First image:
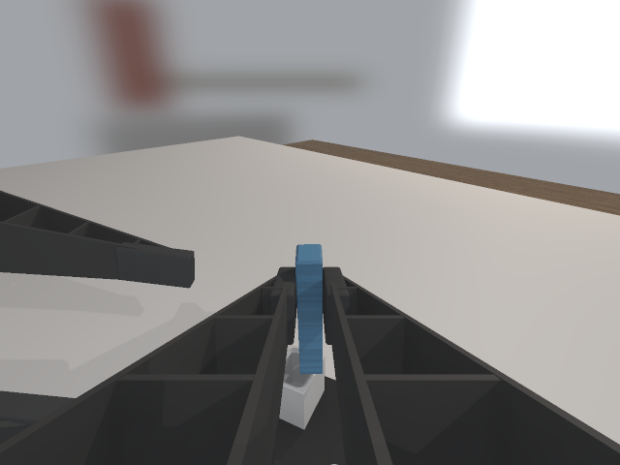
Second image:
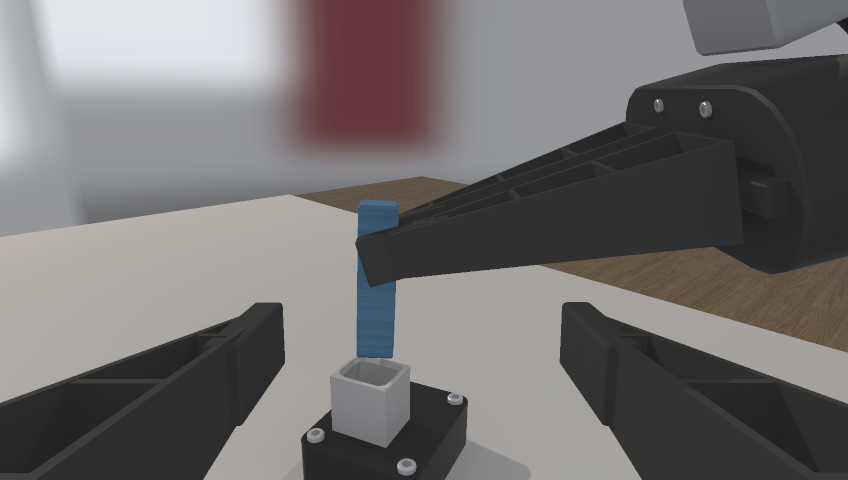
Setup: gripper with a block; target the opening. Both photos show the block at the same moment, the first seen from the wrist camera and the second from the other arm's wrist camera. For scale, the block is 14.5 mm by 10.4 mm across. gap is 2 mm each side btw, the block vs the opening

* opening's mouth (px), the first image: (296, 366)
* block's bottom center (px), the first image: (311, 362)
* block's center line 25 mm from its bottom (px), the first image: (310, 323)
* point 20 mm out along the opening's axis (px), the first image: (295, 335)
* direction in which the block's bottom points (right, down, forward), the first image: [0.02, 0.89, 0.46]
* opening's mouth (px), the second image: (370, 370)
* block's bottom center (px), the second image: (375, 352)
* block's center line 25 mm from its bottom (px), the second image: (376, 295)
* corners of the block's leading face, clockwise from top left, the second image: (360, 346), (391, 347), (390, 358), (358, 357)
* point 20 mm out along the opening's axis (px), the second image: (370, 323)
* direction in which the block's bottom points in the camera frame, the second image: [-0.05, 0.95, 0.31]
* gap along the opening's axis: 3.7 mm
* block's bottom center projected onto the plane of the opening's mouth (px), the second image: (375, 360)
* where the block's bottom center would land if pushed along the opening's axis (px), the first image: (311, 368)
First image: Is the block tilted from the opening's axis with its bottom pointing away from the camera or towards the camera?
away
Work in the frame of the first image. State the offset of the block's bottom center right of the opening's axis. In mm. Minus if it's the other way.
7.3
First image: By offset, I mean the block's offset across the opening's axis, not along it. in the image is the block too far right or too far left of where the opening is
too far right
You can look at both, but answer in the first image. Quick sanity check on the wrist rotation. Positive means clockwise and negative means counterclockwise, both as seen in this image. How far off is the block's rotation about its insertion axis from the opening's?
-25°
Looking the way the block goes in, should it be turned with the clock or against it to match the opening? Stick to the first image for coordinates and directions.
With it
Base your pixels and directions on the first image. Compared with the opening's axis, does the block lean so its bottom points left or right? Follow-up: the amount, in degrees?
1° right
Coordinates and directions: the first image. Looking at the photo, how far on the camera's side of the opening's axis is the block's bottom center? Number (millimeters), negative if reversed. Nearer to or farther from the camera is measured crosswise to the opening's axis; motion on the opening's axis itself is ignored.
1.4
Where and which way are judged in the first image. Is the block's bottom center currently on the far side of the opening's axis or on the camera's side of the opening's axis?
camera's side
